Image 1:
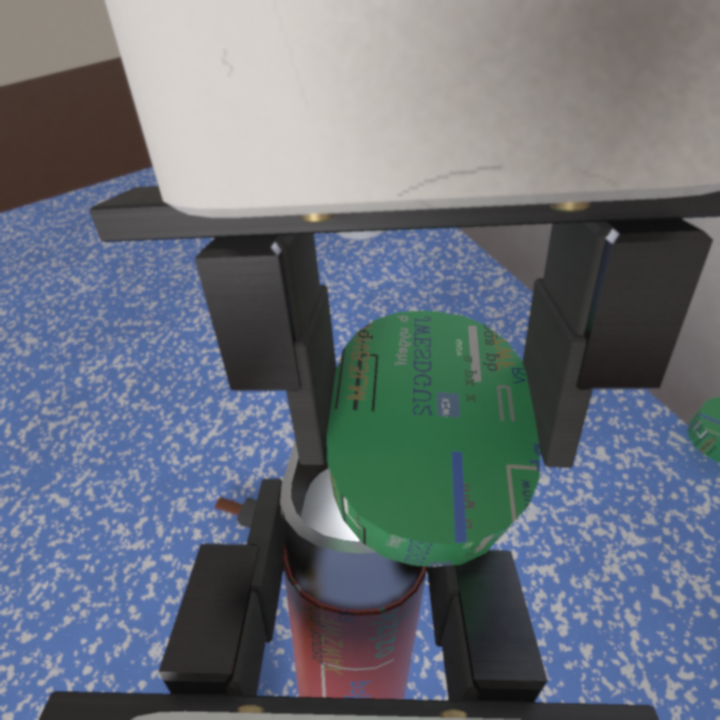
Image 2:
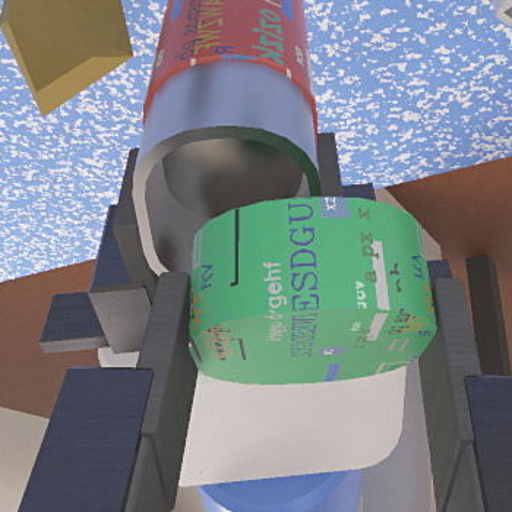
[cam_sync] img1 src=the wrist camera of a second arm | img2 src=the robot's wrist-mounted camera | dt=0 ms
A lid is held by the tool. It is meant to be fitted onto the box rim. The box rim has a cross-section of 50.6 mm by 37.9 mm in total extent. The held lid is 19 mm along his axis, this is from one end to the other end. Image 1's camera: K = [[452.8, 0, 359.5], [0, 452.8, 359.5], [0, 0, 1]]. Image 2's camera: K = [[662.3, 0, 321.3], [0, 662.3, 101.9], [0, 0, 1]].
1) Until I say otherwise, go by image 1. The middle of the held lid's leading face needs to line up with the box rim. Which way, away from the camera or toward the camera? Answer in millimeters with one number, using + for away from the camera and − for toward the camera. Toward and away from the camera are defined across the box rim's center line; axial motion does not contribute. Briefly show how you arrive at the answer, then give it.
Image 1: leading end at (422, 445), box rim at (359, 466)
Image 2: leading end at (306, 256), box rim at (230, 221)
Let g be the gap along the axis, d the offset away from image 1's camera, and s the offset to the right in image 1
s ≈ 15.5 mm
In image 1 it looks 5.5 mm out along the axis: 0.69 g + 0.72 d - 0.07 s = 5.5
In image 2 it looks 6.8 mm out along the axis: 0.72 g - 0.7 d - 0.04 s = 6.8
Solving: g = 9.9 mm, d = -0.4 mm
So: 0.4
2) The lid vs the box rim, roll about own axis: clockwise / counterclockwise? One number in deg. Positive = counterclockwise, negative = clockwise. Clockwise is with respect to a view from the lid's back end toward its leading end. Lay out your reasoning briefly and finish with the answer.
Across its leading end, its midline runs from (336, 438) to (511, 451)
Matched to the box rim, that would run from (336, 438) to (511, 451)
So it's rolled about 0°
So: 0
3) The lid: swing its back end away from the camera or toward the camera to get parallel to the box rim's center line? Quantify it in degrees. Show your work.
Leading end at (422, 445)
10 mm back along its center line: (427, 426)
If it were straight, that would be at (426, 414)
The difference has a component of 9.9 px toward the camera
At about 2.81 px/mm, that's 9.9 / 2.81 = 3.5 mm
Its back end leans asin(3.5 / 10) = 20° that way, so its leading end points away from the camera
So: away, 20°
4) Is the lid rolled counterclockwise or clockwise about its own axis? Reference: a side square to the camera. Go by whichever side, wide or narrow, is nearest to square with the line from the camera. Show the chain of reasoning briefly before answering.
Across its leading end, its midline runs from (336, 438) to (511, 451)
Square to the camera, that would run from (339, 423) to (511, 468)
So it's rolled about 12° counterclockwise
So: counterclockwise
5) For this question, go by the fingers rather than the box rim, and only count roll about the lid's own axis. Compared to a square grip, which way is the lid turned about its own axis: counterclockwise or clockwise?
clockwise
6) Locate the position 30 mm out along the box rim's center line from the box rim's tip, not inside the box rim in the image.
(362, 372)
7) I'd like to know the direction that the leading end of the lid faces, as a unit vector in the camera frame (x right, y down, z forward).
[0.01, 0.59, 0.81]
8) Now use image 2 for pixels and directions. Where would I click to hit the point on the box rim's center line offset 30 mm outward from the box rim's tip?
(224, 347)
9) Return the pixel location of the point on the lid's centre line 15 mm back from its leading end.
(310, 333)
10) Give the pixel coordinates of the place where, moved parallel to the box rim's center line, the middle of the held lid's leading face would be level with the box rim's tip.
(303, 220)
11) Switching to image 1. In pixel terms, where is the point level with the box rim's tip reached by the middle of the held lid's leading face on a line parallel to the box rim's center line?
(419, 473)
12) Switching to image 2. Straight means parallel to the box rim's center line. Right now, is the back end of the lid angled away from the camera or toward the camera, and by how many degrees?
Away from the camera, 21 degrees
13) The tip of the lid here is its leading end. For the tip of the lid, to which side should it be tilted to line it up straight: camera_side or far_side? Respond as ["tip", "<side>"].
["tip", "far_side"]
